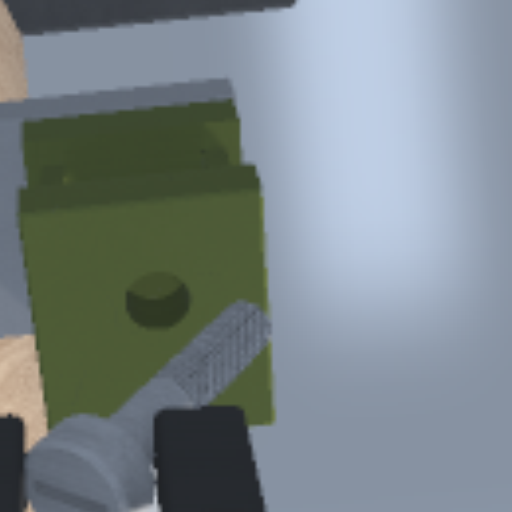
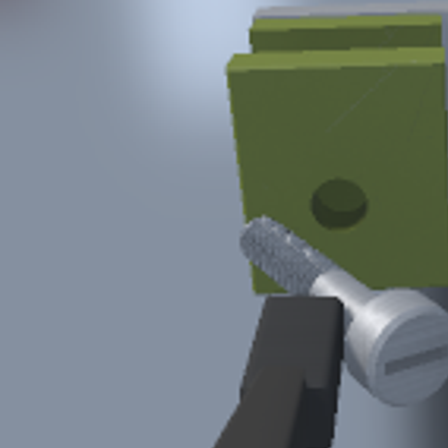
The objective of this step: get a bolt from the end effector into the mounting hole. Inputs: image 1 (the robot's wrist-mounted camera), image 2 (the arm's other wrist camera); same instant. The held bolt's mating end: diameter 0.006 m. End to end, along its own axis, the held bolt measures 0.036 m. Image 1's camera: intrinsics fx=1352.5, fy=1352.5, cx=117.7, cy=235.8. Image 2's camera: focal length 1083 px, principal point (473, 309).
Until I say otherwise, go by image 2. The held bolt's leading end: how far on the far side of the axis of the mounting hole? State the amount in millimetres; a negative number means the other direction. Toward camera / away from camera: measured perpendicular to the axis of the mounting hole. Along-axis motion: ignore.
3.5

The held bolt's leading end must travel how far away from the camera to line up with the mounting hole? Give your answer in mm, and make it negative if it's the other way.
-3.5

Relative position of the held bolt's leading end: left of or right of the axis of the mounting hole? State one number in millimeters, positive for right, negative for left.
-8.7

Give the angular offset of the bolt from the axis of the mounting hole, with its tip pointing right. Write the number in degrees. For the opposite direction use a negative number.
-32.2

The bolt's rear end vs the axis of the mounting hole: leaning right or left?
Right
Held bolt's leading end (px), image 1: (248, 324)
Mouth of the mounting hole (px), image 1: (157, 301)
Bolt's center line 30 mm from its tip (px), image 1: (104, 465)
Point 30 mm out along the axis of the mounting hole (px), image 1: (178, 452)
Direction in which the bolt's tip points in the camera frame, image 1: [0.51, -0.38, 0.77]
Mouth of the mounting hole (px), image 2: (339, 205)
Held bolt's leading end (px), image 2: (260, 238)
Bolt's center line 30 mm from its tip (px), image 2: (387, 336)
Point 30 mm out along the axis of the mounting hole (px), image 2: (322, 306)
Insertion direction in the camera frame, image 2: [-0.05, -0.45, 0.89]
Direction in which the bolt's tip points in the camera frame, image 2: [-0.59, -0.39, 0.71]
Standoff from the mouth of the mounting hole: 8.6 mm
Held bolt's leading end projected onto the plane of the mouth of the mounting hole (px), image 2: (268, 213)
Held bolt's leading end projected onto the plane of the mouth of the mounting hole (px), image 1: (239, 287)

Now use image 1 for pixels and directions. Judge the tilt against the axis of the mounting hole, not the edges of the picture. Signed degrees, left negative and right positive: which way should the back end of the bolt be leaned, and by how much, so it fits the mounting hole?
+32.6°
